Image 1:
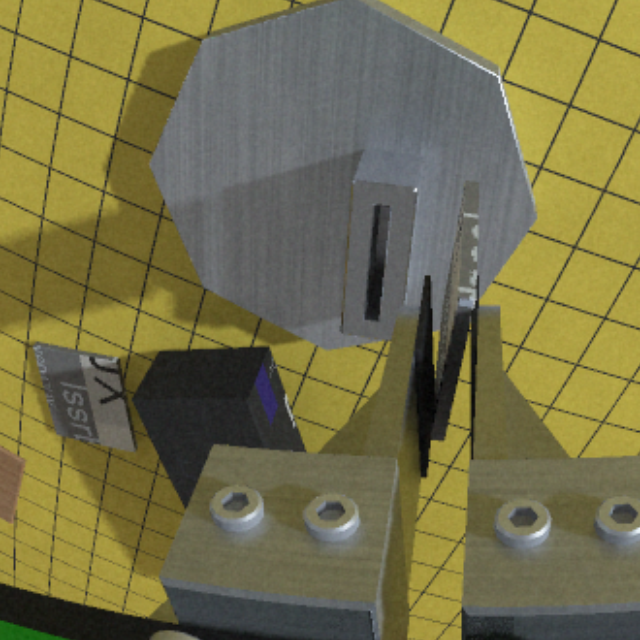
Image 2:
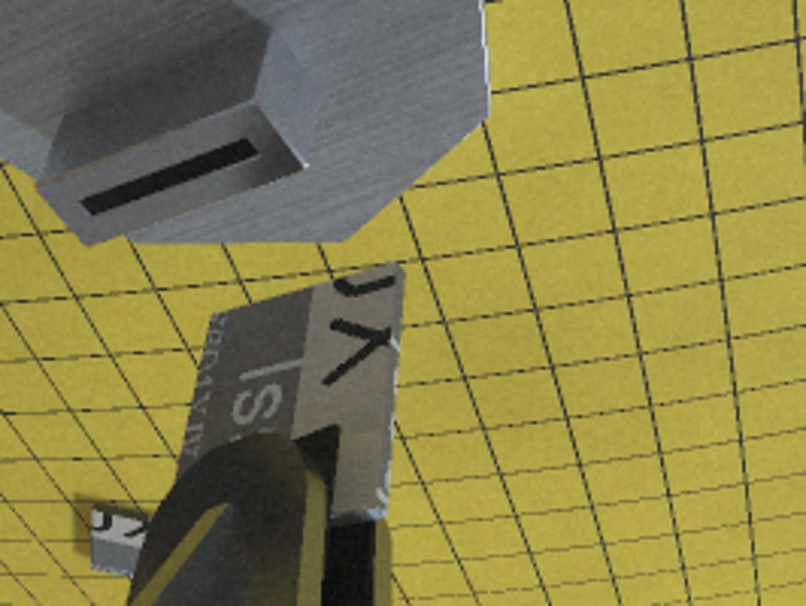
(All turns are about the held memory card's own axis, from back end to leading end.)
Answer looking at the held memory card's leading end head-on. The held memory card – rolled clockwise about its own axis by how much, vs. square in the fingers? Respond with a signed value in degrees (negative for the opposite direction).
-10.0

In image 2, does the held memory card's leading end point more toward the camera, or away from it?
away

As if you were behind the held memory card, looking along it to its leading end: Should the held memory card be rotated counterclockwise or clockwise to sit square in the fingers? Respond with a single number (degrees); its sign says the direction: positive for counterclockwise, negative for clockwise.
10.0
